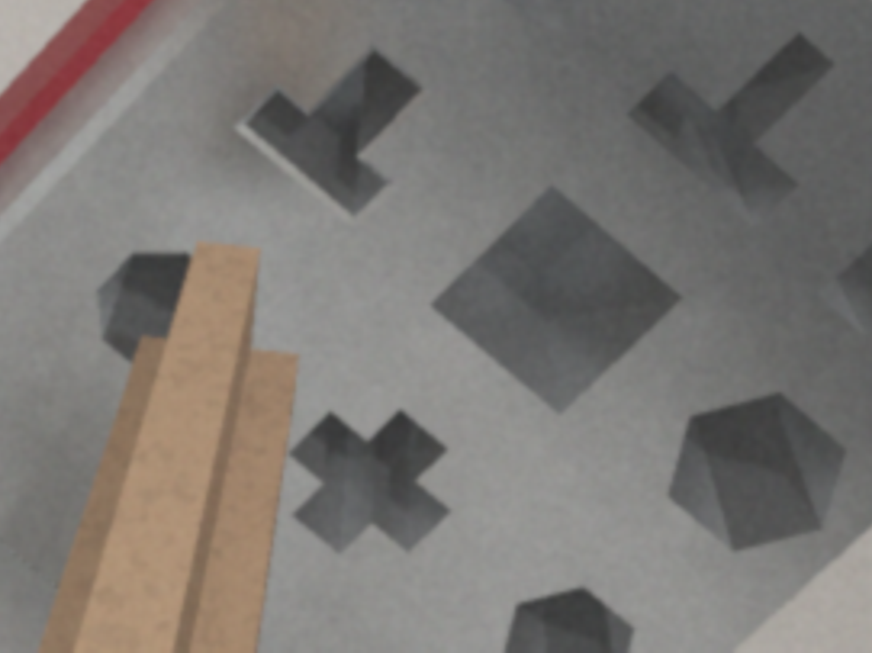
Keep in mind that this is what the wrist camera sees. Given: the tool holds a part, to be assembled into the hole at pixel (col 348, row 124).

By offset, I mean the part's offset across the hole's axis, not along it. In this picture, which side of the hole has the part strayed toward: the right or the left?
It has strayed toward the left.

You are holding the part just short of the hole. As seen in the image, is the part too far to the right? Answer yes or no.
No

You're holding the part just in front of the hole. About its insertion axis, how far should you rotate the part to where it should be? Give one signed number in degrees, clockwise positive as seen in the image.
+36°

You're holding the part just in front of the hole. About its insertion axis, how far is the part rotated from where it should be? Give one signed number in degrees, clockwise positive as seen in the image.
-36°

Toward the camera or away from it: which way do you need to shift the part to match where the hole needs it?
Toward

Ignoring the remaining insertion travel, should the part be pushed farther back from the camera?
No.
